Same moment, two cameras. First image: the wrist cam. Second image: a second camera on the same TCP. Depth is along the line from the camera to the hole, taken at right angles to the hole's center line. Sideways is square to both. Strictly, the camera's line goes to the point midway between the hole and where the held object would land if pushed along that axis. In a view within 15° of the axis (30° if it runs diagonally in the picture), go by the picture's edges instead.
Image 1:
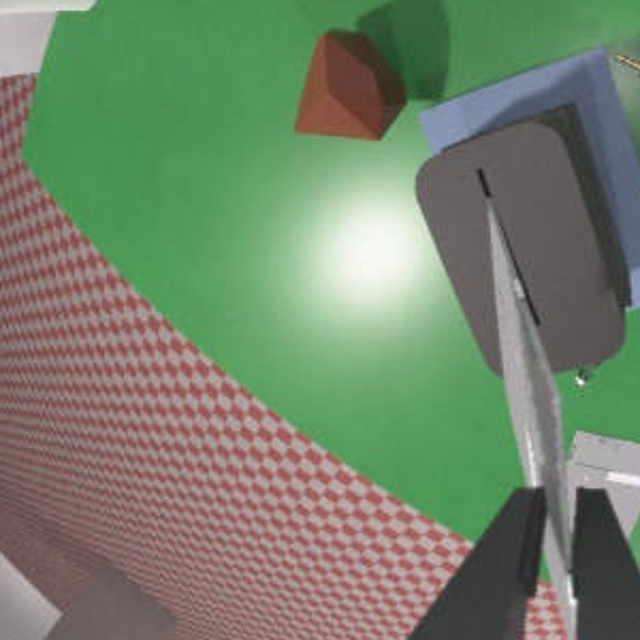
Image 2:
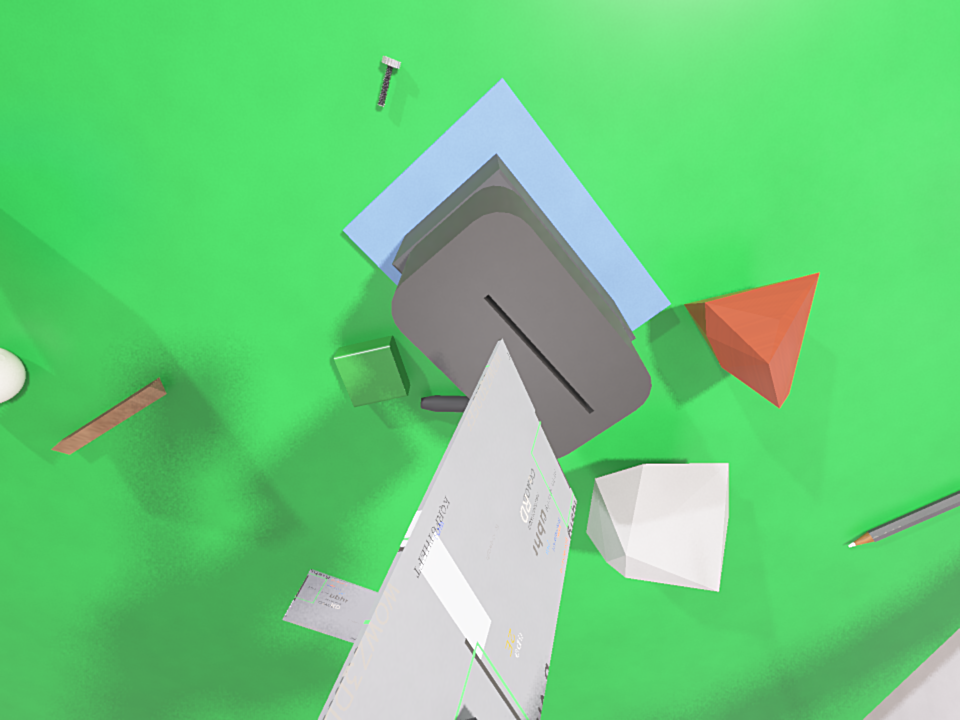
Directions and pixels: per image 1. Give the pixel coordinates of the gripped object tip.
(497, 300)
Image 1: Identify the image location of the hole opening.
(508, 250)
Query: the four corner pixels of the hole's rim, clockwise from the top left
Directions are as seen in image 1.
(476, 171), (482, 169), (540, 323), (535, 325)
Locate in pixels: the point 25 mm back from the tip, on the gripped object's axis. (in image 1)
(508, 347)
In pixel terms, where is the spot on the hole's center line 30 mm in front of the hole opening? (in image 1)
(488, 284)
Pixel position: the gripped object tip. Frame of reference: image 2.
(540, 426)
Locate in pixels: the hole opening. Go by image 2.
(542, 357)
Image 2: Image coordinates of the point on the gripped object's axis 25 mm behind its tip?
(521, 497)
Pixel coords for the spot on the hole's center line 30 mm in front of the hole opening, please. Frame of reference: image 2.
(553, 409)
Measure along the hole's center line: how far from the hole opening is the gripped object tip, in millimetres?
37.6 mm
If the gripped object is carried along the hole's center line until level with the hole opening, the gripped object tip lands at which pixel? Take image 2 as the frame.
(529, 358)
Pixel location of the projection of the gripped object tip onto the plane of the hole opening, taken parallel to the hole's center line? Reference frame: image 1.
(520, 254)
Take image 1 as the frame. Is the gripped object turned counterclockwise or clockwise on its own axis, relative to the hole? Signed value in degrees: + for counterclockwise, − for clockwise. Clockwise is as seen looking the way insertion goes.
-17
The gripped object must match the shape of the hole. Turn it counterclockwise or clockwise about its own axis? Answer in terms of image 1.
counterclockwise
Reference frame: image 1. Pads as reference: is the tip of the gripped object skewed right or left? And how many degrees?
16 degrees left
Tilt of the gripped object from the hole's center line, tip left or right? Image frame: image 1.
left
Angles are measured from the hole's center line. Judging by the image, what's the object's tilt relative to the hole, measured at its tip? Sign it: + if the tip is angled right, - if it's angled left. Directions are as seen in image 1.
-15°
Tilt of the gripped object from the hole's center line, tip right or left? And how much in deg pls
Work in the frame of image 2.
16 degrees right
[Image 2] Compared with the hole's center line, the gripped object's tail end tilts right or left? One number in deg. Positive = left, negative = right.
16
